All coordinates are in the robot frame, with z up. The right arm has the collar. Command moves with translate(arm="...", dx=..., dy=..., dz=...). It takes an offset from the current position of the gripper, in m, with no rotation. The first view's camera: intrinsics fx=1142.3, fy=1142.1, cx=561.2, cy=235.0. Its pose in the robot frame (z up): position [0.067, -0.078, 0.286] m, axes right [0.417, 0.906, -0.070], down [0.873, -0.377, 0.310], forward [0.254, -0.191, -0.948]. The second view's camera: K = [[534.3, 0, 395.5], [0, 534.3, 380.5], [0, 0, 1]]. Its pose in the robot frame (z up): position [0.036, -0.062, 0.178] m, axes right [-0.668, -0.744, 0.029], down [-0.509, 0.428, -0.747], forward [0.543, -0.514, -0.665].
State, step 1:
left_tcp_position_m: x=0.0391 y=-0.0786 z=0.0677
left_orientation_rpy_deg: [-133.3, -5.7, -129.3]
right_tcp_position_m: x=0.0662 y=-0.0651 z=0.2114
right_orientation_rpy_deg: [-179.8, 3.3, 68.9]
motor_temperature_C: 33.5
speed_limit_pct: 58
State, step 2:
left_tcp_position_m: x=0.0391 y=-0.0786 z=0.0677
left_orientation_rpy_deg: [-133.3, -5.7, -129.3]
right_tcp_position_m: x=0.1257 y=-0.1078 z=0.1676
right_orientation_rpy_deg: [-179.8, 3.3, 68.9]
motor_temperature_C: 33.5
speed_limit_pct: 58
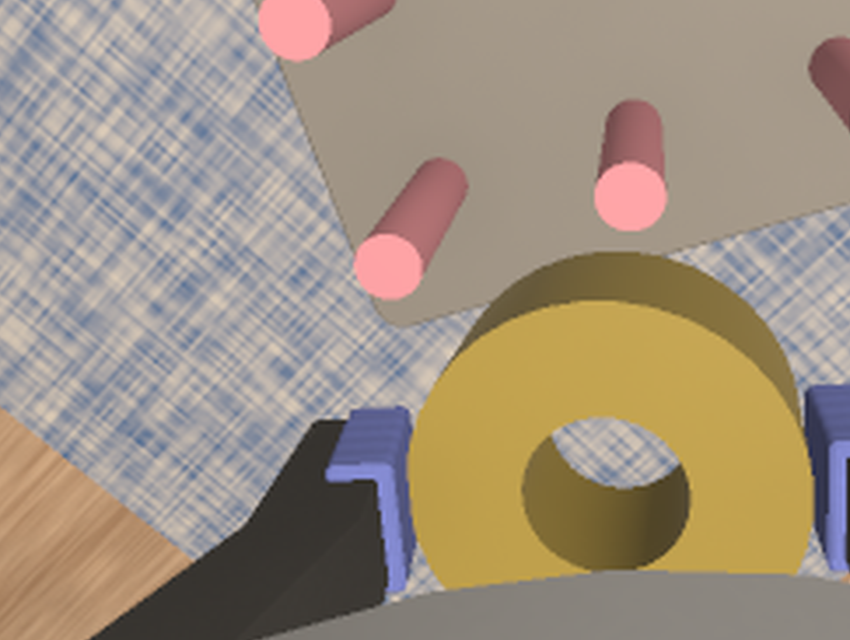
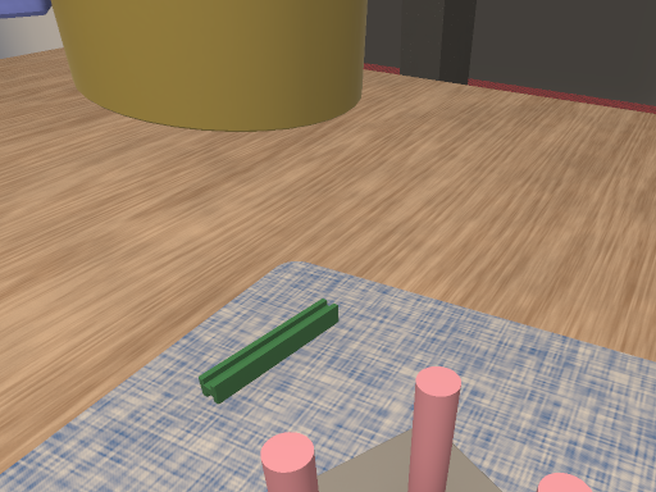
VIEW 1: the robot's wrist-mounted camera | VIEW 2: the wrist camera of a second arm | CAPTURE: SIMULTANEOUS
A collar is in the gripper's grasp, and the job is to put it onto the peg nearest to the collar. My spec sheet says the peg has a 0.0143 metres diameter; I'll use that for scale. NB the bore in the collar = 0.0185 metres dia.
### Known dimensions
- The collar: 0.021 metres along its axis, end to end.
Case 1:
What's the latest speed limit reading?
58%
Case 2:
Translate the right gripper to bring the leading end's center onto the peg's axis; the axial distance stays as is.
translate(arm="right", dx=-0.0035, dy=0.0015, dz=0.0000)
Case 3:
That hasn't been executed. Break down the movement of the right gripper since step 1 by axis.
x=0.0595 y=-0.0427 z=-0.0438
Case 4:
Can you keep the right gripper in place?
translate(arm="right", dx=0.0000, dy=0.0000, dz=0.0000)
